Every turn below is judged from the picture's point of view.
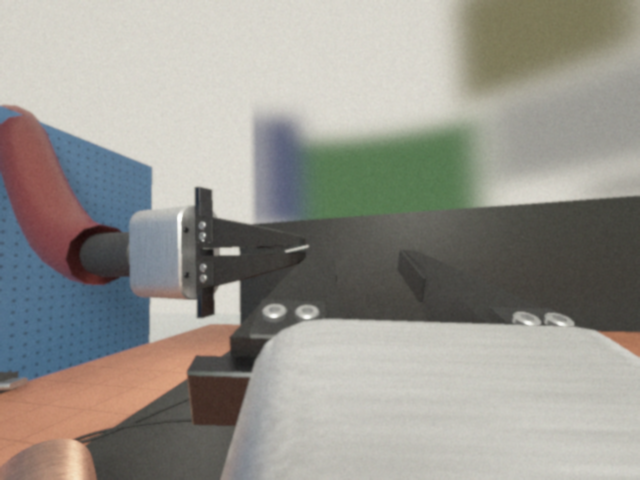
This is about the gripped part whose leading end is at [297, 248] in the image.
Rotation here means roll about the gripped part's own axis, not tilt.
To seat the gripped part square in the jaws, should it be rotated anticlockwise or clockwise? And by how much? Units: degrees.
Clockwise, 12°

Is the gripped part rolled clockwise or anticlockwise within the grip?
Anticlockwise
